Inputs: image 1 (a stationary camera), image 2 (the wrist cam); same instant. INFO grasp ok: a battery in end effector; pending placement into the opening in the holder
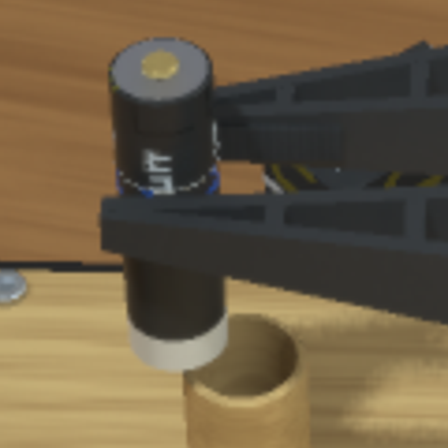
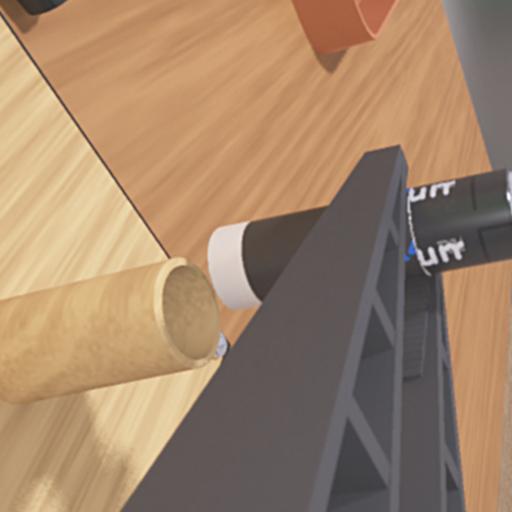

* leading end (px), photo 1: (178, 337)
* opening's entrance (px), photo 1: (244, 357)
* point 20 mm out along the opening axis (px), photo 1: (238, 259)
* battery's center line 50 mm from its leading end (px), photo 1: (160, 68)
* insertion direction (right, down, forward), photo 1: [0.02, 0.80, 0.60]
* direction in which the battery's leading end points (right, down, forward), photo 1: [0.02, 0.83, 0.56]
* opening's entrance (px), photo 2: (191, 312)
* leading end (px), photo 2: (228, 268)
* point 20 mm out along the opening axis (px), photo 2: (304, 287)
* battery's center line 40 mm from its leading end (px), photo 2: (456, 224)
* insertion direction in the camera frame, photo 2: [-0.95, 0.21, 0.22]
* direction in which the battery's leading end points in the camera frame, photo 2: [-0.96, 0.18, 0.20]
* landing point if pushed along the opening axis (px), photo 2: (207, 273)
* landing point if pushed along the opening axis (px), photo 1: (180, 357)
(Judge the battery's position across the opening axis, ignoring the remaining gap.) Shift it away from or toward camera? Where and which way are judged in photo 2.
Toward
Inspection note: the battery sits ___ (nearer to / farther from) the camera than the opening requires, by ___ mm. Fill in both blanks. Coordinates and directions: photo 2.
Farther from, 7 mm
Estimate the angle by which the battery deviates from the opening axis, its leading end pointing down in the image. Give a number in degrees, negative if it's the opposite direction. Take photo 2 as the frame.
-2
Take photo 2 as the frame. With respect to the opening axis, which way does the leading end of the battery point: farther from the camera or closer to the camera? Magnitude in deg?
closer, 1°
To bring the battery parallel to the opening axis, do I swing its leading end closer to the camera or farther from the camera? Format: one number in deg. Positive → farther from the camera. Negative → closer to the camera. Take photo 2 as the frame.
+1
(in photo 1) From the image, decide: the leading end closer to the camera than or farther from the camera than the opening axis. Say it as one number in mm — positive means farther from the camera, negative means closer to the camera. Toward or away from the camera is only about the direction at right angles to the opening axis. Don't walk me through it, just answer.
+1
